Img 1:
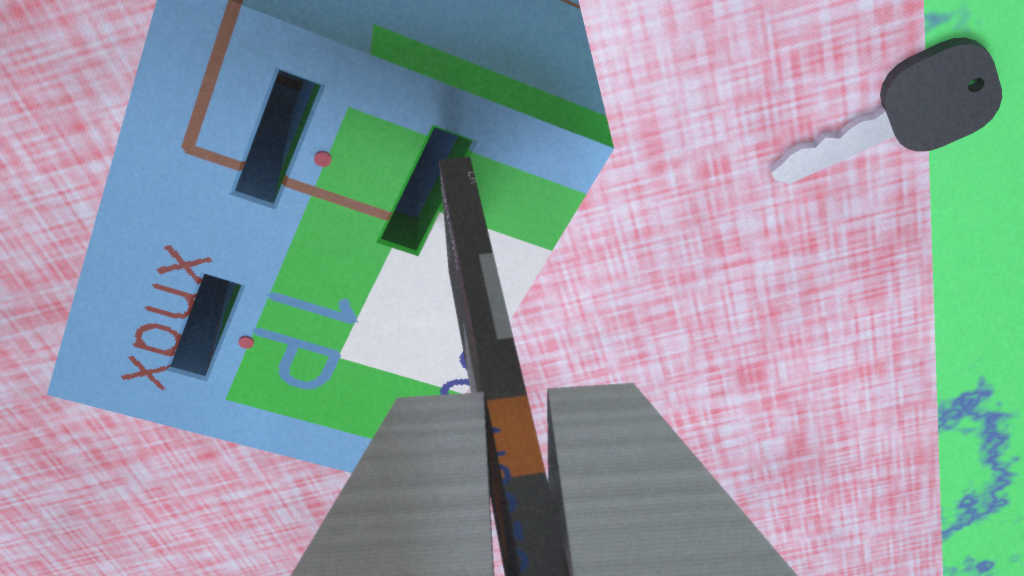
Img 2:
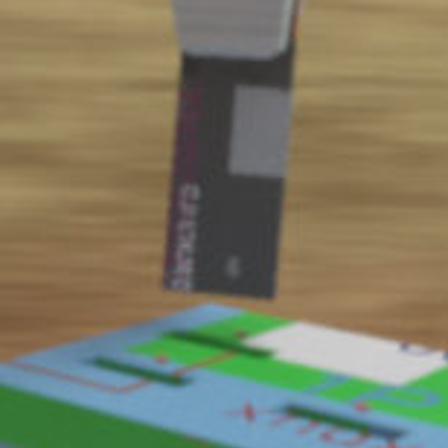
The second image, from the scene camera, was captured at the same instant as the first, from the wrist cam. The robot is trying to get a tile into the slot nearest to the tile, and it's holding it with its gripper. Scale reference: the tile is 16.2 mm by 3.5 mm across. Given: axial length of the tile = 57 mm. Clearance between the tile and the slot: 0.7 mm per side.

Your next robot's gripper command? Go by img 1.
Tilt the tile's back end 6° left, pivoting on its tip. Turn it 27° clockwise, as seen from its back end. Shift the tile 4 mm left and 1 mm farther from the camera. Then push it straight in.
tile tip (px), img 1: (458, 215)
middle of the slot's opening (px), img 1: (425, 193)
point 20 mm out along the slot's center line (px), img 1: (423, 299)
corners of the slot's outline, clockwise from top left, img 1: (434, 129), (472, 143), (416, 252), (380, 240)
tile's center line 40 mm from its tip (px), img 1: (514, 483)
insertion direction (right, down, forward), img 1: [-0.06, -0.63, 0.77]
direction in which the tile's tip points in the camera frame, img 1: [-0.16, -0.64, 0.75]
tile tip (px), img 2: (218, 294)
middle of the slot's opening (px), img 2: (218, 343)
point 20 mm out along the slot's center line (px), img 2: (224, 203)
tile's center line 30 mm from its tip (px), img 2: (236, 85)
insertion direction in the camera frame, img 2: [-0.05, 0.99, 0.09]
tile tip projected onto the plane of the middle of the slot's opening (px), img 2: (217, 335)
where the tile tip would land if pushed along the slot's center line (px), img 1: (457, 186)
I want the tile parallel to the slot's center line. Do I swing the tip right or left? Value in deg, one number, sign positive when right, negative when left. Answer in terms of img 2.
2
